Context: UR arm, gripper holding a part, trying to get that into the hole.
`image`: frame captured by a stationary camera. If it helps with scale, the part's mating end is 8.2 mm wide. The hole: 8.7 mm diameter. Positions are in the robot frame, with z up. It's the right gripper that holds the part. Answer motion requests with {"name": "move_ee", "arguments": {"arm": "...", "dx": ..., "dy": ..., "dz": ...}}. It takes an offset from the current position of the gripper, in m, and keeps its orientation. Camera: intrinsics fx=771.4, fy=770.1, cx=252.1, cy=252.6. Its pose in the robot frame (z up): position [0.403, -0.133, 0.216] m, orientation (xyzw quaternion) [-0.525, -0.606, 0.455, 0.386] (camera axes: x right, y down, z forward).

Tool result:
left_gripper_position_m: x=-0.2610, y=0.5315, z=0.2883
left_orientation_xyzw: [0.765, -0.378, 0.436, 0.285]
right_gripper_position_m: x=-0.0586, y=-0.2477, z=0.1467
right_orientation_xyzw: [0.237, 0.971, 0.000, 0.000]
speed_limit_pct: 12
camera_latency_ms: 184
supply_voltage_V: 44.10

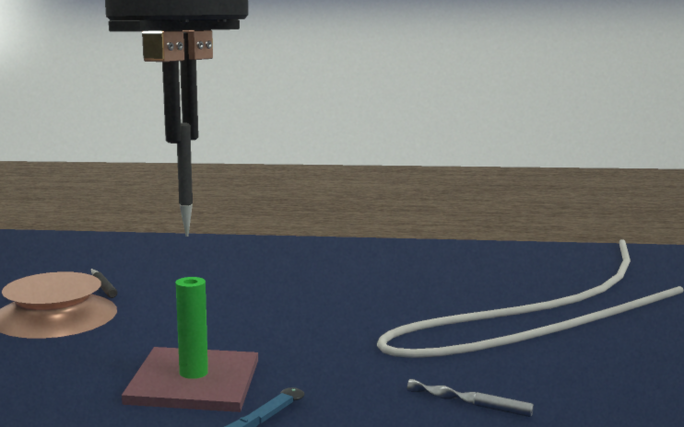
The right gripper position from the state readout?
x=-0.0586, y=-0.2477, z=0.1467

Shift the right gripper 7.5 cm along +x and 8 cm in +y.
{"name": "move_ee", "arguments": {"arm": "right", "dx": 0.0750, "dy": 0.0800, "dz": 0.0000}}

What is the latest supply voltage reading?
44.10 V
